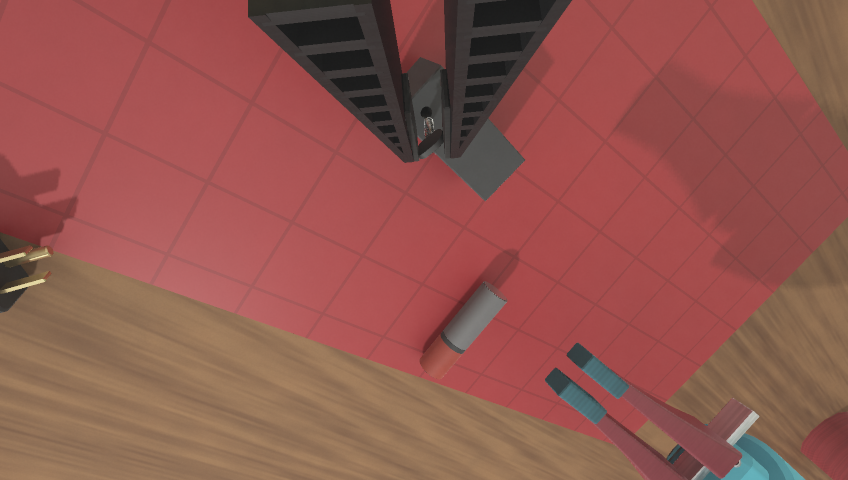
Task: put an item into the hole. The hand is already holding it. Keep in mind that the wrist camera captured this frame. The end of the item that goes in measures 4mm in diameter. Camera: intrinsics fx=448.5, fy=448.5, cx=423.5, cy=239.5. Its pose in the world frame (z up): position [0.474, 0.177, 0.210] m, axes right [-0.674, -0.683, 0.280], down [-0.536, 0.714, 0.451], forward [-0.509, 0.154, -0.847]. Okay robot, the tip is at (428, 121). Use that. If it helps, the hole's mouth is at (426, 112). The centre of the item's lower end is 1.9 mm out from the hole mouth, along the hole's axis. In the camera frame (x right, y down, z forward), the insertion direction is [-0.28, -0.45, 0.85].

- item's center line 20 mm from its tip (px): (430, 146)
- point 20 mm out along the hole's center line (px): (441, 124)
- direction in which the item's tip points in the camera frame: [-0.03, -0.66, 0.75]
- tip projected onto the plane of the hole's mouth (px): (427, 120)
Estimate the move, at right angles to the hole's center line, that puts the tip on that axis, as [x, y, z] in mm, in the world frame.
[2.6, -2.0, 0.0]
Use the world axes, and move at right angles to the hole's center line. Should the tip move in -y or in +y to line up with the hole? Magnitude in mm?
-y, 2.0 mm
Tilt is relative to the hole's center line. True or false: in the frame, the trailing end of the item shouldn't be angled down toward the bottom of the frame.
True
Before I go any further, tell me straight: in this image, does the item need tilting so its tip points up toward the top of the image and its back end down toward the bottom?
No
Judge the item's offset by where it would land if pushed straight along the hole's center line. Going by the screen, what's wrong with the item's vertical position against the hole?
It's low
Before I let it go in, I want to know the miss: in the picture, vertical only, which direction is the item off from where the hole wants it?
Down
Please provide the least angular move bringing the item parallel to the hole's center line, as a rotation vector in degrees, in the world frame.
[20, 0, 0]
